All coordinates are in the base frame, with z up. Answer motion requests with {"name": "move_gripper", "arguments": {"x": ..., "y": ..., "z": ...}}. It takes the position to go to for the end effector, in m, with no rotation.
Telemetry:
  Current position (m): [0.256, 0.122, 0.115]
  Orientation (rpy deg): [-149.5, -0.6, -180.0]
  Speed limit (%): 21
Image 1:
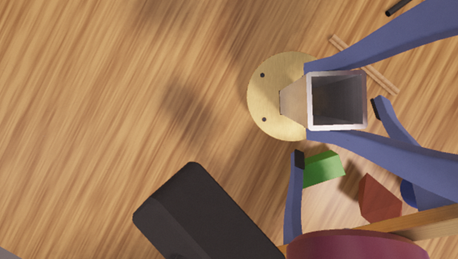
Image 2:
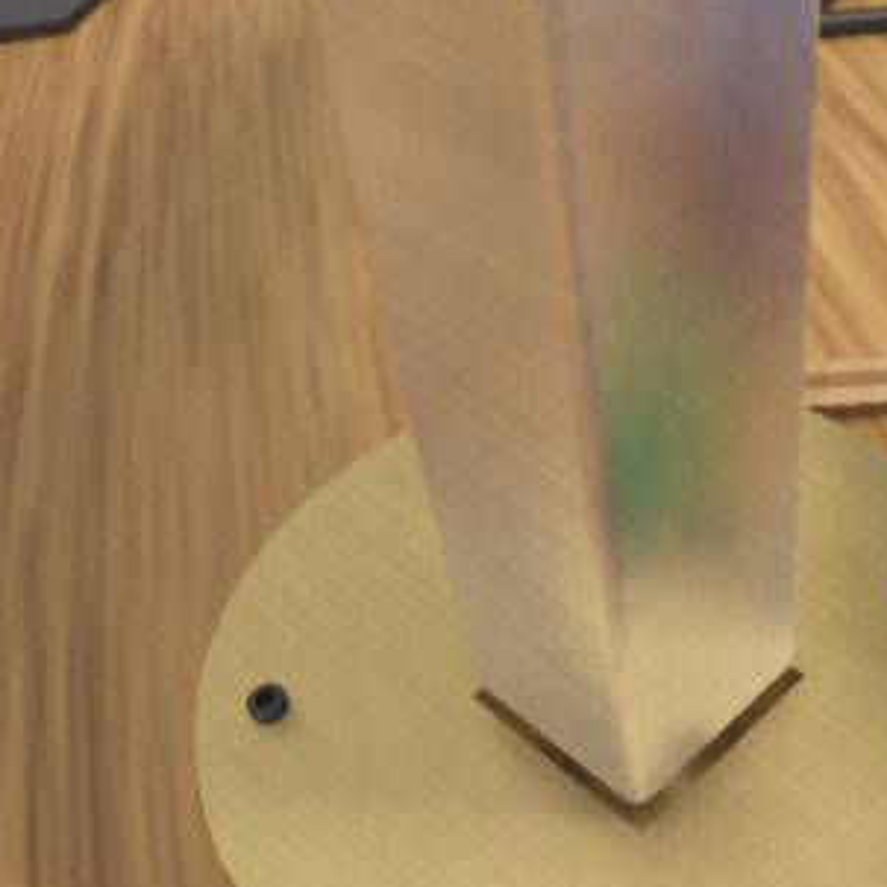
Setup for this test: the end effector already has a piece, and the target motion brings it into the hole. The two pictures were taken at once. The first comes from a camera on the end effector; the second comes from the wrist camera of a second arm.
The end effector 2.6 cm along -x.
{"name": "move_gripper", "arguments": {"x": 0.230, "y": 0.122, "z": 0.115}}
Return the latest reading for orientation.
[-149.5, -0.6, -180.0]
